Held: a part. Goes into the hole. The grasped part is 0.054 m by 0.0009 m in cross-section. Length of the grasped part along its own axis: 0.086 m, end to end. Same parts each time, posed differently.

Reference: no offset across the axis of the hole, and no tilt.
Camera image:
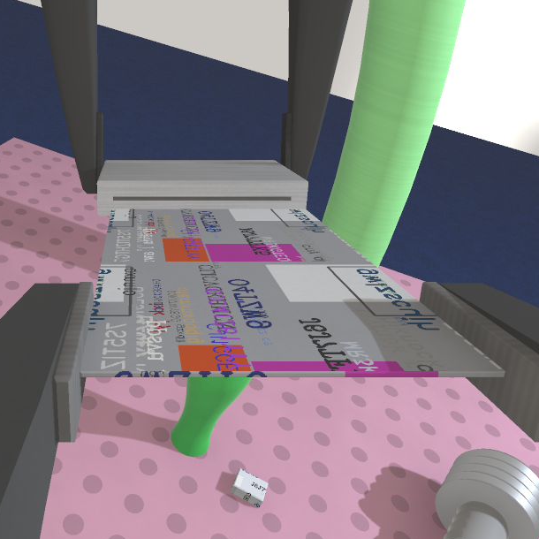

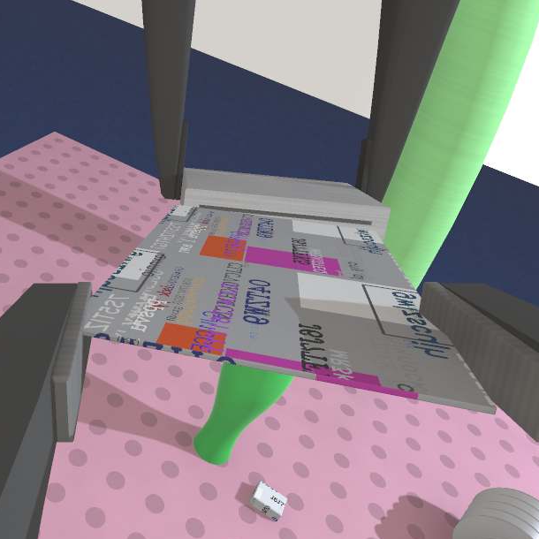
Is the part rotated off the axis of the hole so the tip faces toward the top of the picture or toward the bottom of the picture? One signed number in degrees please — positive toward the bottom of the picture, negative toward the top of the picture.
1

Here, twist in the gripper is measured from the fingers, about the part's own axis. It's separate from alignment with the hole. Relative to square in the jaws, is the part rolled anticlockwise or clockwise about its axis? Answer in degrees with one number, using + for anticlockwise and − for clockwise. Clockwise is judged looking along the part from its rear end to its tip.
-5

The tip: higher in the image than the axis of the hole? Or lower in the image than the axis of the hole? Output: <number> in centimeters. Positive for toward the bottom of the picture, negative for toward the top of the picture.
-0.4
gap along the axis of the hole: 2.1 cm
